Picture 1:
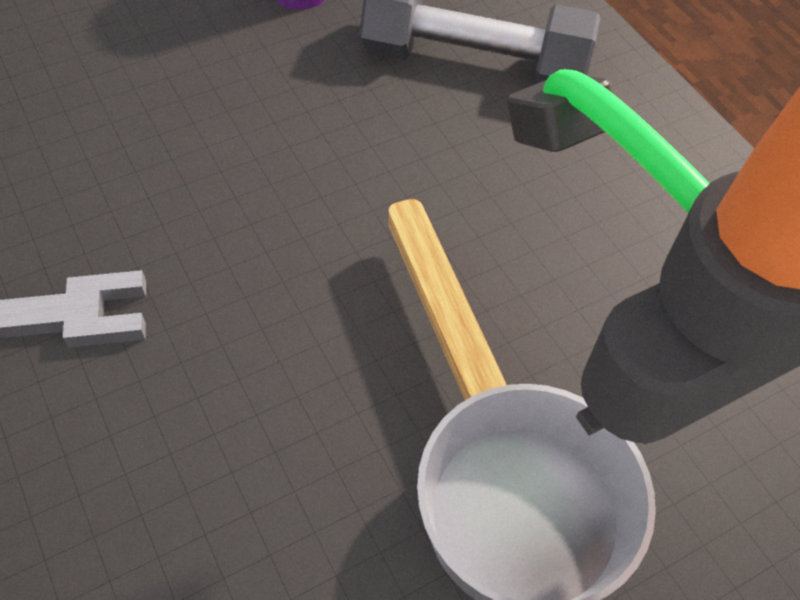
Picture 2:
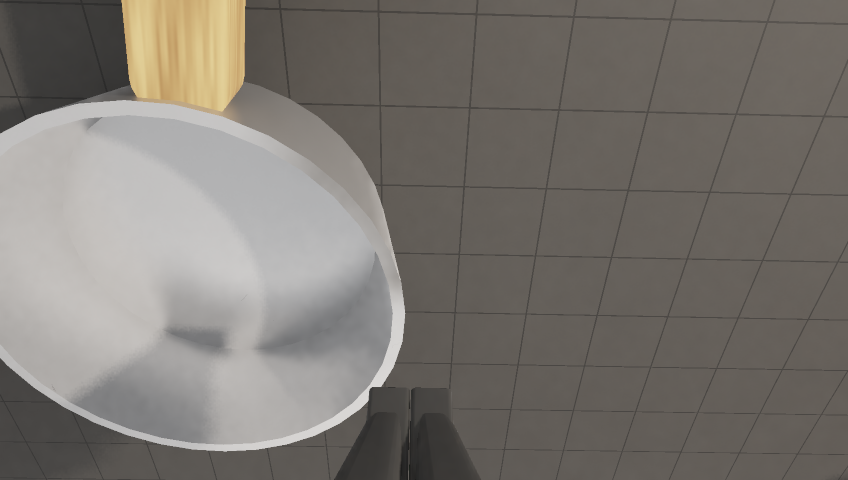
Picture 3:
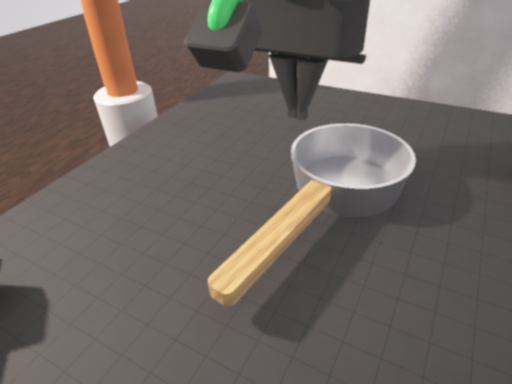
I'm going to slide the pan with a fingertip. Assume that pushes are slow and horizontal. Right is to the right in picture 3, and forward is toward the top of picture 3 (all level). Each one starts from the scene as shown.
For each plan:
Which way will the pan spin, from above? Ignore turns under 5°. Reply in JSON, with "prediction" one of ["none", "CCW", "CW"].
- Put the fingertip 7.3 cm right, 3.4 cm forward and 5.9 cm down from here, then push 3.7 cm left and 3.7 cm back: {"prediction": "CCW"}
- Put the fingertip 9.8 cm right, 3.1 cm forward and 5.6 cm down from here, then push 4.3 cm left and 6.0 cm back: {"prediction": "none"}
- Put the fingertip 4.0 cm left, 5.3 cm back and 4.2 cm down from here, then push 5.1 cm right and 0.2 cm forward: {"prediction": "none"}
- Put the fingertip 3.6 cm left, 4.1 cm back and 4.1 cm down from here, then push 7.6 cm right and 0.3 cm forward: {"prediction": "CW"}
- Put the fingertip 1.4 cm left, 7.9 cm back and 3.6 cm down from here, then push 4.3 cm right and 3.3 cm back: {"prediction": "CCW"}
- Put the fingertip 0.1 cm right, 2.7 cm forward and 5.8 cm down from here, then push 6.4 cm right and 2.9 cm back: {"prediction": "CW"}
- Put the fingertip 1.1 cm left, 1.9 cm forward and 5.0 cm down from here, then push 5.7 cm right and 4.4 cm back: {"prediction": "CW"}
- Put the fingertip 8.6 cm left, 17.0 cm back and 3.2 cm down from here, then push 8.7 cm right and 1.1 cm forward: {"prediction": "CCW"}
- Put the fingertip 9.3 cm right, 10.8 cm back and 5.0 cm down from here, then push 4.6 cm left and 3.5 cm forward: {"prediction": "CW"}
